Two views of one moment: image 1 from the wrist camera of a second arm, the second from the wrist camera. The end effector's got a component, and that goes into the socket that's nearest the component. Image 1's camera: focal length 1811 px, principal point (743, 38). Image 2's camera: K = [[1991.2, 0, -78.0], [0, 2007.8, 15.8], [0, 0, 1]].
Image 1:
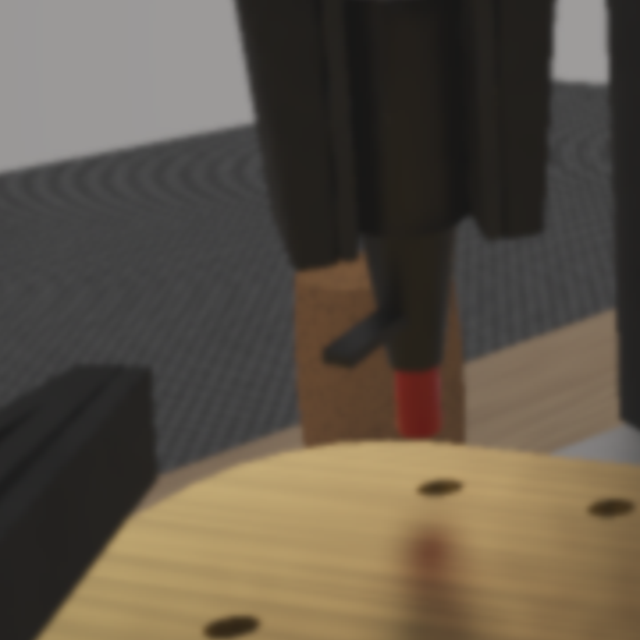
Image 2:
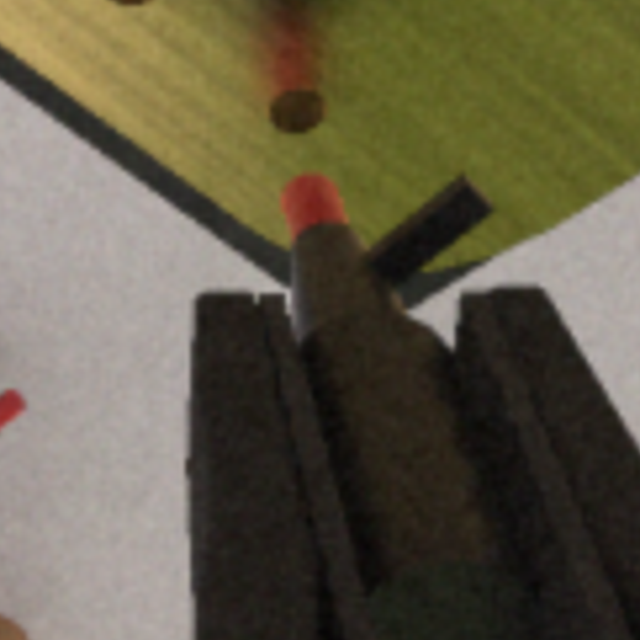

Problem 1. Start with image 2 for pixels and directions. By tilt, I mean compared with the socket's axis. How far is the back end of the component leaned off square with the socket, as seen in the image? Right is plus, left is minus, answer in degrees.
4°
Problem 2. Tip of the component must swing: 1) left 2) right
2
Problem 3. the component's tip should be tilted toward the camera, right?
yes
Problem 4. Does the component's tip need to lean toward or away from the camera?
It needs to lean toward the camera.
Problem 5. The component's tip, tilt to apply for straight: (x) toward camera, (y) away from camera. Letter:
x
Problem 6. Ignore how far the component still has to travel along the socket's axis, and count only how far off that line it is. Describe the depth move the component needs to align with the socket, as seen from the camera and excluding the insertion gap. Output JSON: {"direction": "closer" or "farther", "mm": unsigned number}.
{"direction": "closer", "mm": 5}
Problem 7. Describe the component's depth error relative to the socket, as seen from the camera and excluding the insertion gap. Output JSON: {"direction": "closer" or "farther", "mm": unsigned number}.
{"direction": "farther", "mm": 5}
